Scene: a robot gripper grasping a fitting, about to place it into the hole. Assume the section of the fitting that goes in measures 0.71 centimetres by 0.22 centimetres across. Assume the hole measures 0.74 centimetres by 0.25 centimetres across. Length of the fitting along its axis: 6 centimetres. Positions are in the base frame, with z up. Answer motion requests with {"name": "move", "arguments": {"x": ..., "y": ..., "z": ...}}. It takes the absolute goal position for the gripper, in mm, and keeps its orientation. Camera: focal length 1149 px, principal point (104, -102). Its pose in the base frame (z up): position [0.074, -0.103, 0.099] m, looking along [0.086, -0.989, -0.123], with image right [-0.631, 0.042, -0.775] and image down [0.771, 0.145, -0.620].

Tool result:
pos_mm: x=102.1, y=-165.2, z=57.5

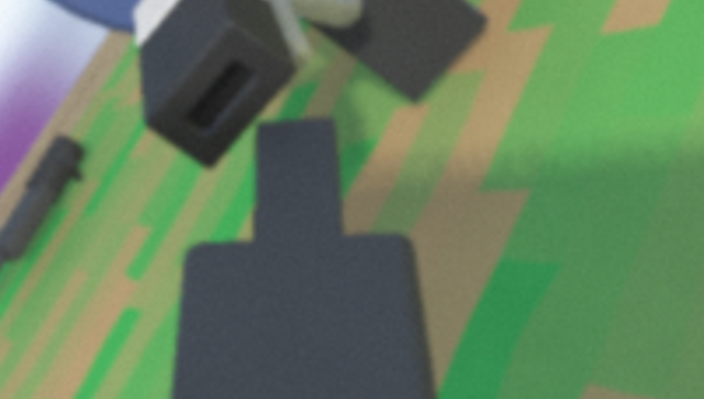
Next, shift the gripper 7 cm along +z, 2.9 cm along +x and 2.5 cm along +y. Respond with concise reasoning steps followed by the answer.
Now at x=102.1, y=-165.2, z=57.5
Move by x=29.0, y=25.0, z=70.0
x: 102.1 + 29.0 = 131.1
y: -165.2 + 25.0 = -140.2
z: 57.5 + 70.0 = 127.5
Answer: {"name": "move", "arguments": {"x": 131.1, "y": -140.2, "z": 127.5}}
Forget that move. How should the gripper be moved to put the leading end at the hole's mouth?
{"name": "move", "arguments": {"x": 104.9, "y": -169.2, "z": 63.3}}
